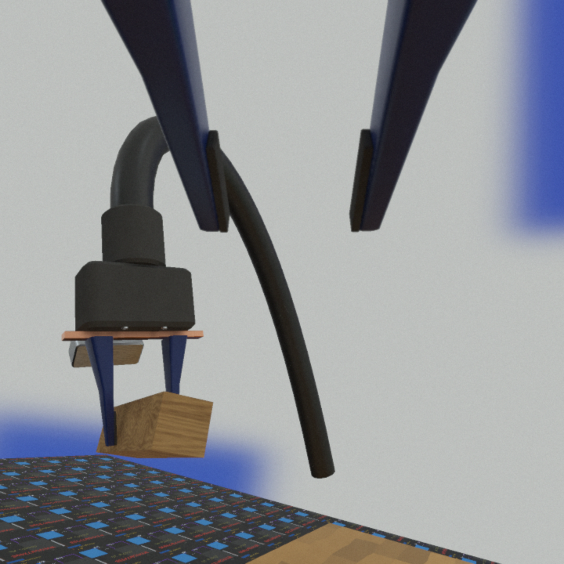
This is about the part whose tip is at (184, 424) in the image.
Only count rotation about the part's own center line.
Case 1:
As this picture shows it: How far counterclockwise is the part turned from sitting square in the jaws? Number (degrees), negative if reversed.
-17
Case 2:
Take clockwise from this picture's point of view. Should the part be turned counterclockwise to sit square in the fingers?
yes
